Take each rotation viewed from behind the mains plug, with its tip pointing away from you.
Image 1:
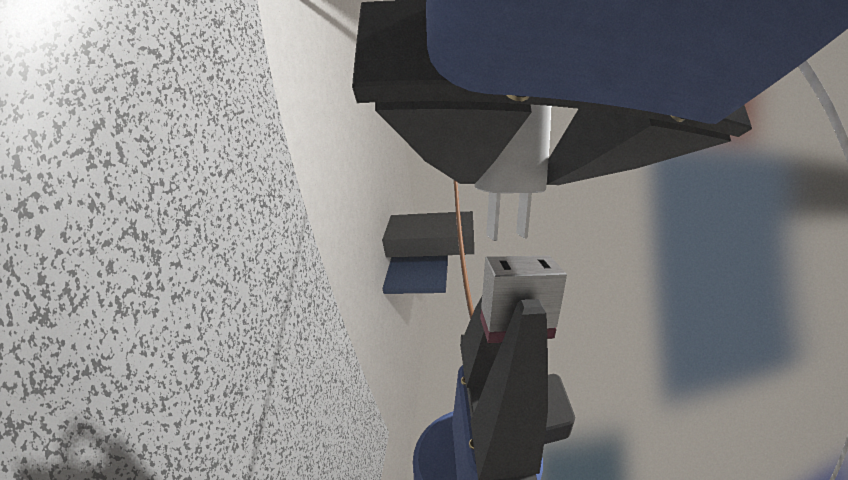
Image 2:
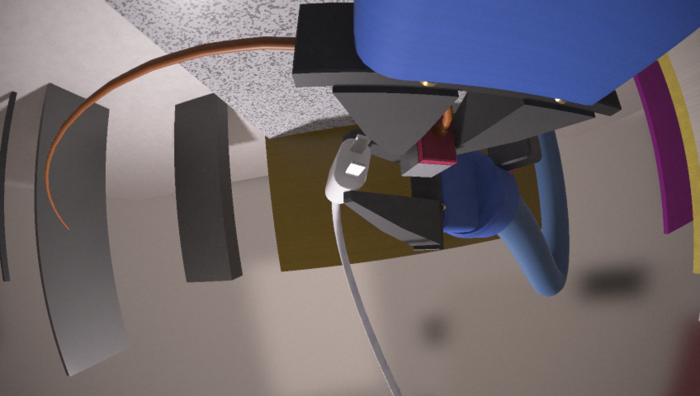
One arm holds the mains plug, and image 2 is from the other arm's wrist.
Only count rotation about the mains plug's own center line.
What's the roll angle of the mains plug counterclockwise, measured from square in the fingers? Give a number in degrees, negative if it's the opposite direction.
13
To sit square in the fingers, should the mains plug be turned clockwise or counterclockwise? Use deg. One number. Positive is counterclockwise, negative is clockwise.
-13
